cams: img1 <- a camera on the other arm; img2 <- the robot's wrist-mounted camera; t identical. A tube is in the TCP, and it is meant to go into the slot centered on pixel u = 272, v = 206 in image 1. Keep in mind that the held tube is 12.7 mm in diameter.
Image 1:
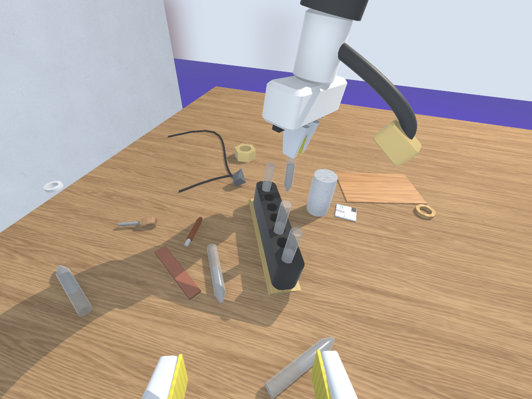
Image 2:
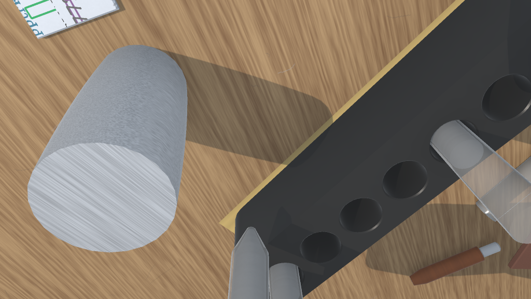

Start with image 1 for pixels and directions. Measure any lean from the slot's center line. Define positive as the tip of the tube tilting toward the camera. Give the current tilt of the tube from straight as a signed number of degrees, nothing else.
5.7
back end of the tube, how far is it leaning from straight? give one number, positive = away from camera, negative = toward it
+5.7°
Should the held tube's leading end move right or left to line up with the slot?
left
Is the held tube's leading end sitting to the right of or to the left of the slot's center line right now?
right
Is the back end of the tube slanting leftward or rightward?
It slants leftward.
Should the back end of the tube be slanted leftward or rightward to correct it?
It should be slanted rightward.
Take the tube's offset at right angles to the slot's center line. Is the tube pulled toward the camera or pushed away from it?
pushed
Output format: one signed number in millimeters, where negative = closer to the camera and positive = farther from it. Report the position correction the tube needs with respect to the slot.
-38.3
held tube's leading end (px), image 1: [287, 191]
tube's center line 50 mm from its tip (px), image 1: [291, 160]
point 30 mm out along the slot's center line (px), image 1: [275, 190]
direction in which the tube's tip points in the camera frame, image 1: [-0.07, 0.84, 0.55]
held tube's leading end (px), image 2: [251, 229]
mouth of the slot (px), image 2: [361, 216]
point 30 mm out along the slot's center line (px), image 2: [386, 277]
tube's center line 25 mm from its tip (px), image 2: [248, 290]
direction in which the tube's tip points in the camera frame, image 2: [0.00, -0.60, 0.80]
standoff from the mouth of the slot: 3.8 mm
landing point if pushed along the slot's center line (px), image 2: [251, 223]
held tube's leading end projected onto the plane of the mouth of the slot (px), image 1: [286, 193]
